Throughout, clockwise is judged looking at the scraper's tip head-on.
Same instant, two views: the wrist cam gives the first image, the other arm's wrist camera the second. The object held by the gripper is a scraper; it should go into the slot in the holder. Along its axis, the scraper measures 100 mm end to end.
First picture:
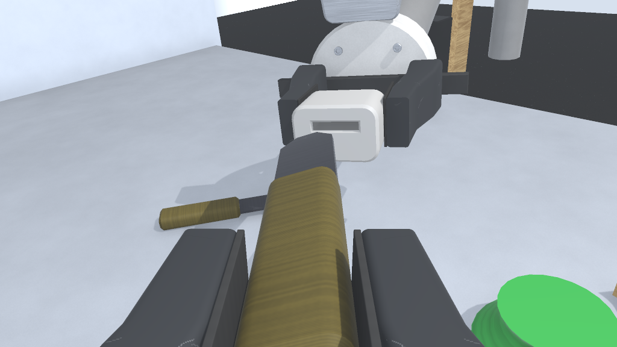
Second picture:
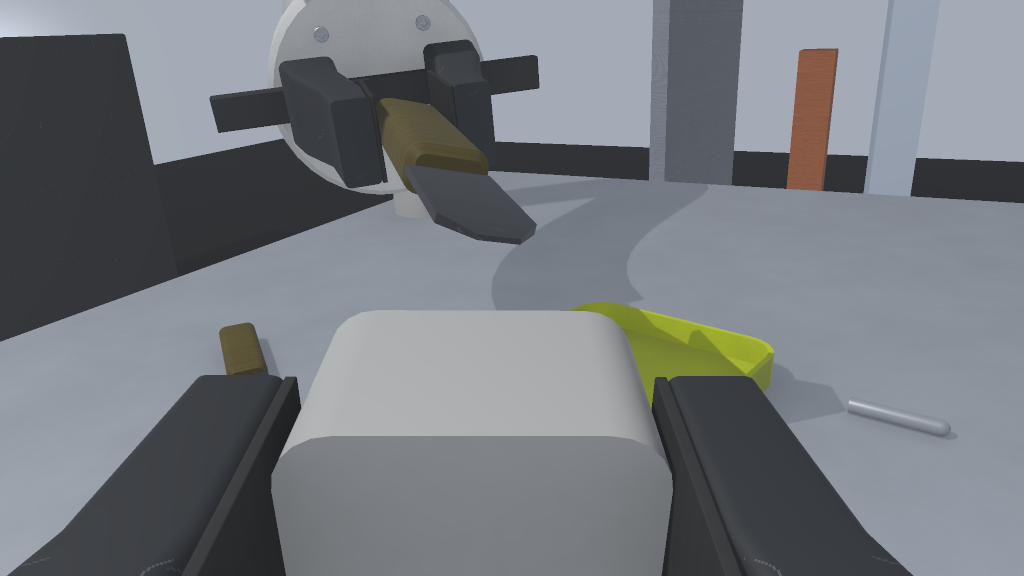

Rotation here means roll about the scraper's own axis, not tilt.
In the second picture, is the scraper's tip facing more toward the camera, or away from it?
toward
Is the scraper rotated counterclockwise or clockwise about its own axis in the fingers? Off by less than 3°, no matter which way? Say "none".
clockwise
